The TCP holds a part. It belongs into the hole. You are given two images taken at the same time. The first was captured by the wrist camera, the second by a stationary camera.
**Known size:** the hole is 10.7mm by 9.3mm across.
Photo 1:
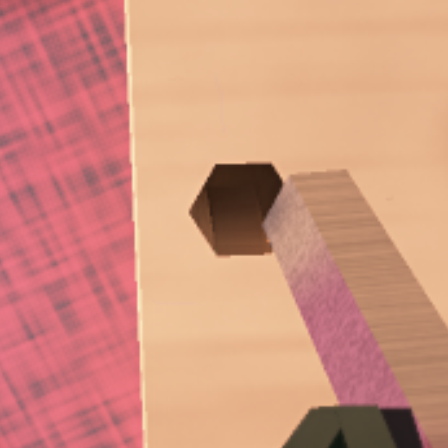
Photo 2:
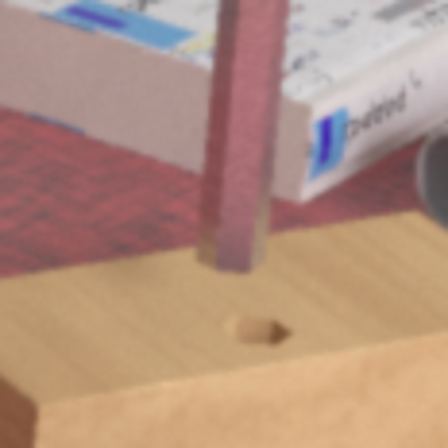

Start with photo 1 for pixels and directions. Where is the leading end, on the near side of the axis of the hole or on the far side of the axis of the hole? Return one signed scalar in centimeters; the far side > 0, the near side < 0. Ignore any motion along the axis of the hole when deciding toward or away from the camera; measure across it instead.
0.0
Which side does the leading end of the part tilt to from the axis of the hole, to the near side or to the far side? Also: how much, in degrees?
Near side, 1°
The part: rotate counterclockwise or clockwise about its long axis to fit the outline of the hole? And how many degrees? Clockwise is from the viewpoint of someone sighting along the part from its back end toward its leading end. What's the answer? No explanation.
Clockwise, 2°
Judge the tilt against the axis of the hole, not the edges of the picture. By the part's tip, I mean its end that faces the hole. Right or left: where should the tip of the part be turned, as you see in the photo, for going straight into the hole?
right
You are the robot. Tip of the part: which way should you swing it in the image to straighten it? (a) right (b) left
a
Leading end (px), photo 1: [318, 218]
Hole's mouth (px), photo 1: [243, 210]
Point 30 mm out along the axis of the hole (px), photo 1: [273, 342]
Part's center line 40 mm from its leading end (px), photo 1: [431, 430]
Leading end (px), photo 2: [229, 262]
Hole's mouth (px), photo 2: [257, 330]
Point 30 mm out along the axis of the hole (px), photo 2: [283, 140]
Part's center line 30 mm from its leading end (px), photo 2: [248, 66]
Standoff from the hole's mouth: 0.8 cm
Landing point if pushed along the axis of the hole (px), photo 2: [223, 315]
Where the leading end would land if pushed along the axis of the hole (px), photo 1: [307, 187]
